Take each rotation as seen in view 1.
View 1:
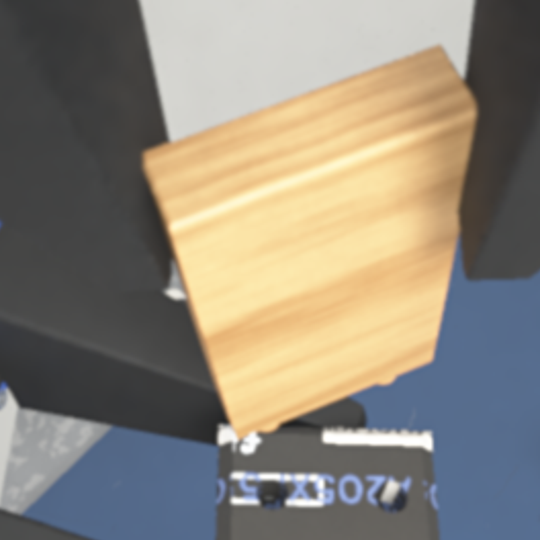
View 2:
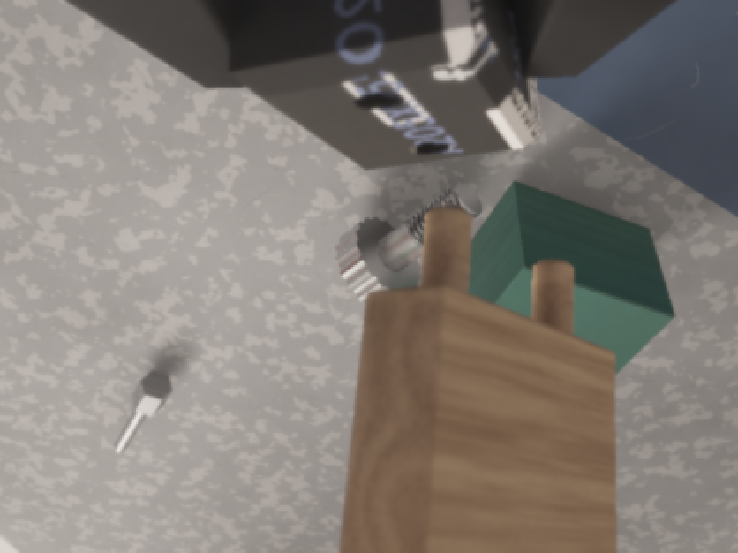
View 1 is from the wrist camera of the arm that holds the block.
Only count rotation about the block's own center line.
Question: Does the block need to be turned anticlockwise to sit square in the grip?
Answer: No

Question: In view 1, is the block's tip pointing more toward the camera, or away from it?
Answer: Away
